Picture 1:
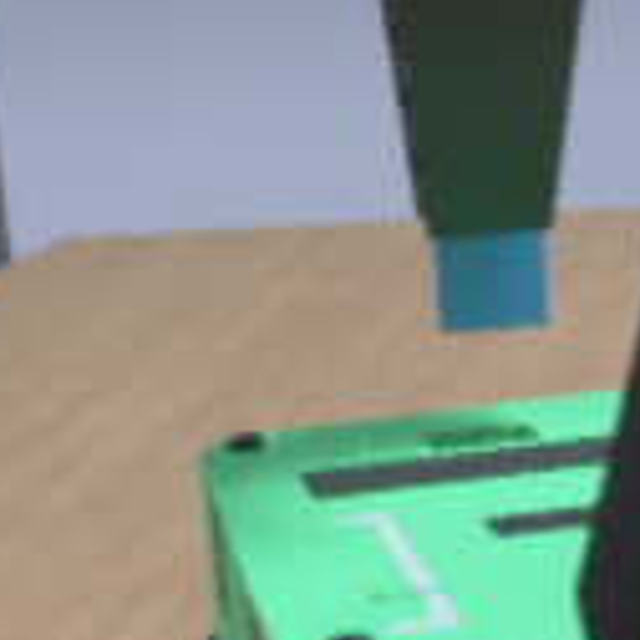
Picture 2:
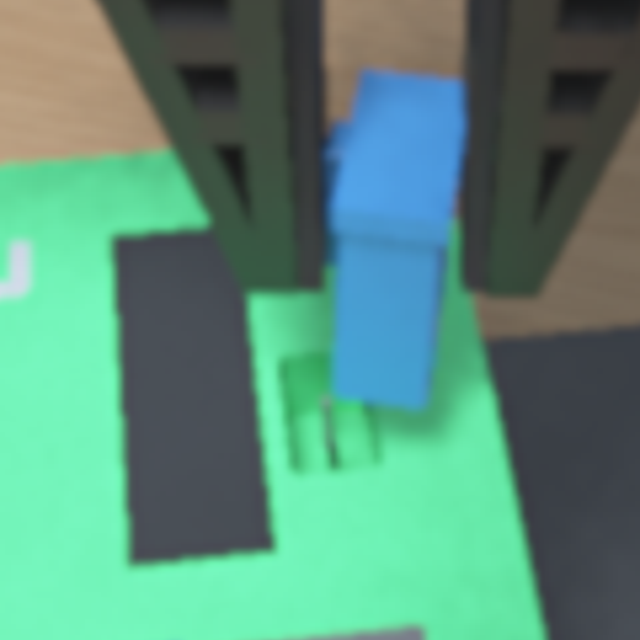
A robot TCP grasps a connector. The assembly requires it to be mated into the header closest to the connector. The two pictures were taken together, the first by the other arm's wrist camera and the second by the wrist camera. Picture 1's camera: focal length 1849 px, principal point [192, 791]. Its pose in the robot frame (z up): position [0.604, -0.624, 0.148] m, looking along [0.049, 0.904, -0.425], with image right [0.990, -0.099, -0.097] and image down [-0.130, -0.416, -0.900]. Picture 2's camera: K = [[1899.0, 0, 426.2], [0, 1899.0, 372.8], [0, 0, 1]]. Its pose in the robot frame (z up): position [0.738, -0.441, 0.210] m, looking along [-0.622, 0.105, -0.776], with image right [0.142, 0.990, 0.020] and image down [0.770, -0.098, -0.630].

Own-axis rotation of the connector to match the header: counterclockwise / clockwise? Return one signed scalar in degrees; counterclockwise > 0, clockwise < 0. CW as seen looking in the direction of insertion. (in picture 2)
+15

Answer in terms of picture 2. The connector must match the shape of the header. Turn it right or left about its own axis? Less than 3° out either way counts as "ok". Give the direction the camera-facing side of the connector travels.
Right

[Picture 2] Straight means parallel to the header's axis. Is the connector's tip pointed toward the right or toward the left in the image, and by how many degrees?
Toward the left, 2°

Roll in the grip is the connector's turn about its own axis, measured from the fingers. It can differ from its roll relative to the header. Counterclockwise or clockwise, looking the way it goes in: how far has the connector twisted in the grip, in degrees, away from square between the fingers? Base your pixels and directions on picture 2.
clockwise, 7 degrees

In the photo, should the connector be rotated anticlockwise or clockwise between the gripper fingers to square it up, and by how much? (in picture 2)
It should be rotated 7° anticlockwise between the fingers.

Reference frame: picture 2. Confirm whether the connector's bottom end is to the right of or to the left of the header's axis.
Right

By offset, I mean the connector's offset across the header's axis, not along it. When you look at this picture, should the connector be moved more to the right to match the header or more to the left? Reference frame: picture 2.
left

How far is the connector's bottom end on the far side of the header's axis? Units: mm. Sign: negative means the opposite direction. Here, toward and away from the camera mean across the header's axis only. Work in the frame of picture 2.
-2

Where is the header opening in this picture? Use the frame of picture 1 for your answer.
[480, 436]

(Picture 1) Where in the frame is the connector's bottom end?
[494, 325]

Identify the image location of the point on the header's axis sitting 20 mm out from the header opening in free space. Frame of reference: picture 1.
[474, 243]

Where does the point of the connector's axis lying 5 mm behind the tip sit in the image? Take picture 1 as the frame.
[492, 277]

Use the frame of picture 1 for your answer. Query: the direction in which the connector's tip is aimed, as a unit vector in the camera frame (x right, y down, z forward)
[0.10, 0.92, 0.39]

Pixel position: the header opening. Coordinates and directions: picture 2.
[328, 410]

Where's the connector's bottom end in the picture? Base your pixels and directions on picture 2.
[389, 344]

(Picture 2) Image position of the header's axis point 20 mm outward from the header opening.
[323, 230]

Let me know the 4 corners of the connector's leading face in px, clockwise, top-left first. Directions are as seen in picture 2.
[354, 279], [444, 291], [426, 412], [331, 399]

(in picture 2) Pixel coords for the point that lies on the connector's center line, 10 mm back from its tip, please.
[396, 248]

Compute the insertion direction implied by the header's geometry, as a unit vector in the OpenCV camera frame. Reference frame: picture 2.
[-0.02, 0.63, 0.78]

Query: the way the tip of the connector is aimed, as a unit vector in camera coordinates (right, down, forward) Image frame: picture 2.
[-0.06, 0.64, 0.77]

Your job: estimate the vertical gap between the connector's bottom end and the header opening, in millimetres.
11

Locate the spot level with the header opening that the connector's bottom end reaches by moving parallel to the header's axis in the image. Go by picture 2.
[388, 434]

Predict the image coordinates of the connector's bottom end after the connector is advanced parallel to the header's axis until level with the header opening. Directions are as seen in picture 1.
[497, 424]

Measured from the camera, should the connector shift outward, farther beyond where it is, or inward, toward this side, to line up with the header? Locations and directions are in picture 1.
Inward

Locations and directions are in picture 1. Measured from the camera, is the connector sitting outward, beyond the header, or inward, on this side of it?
Outward
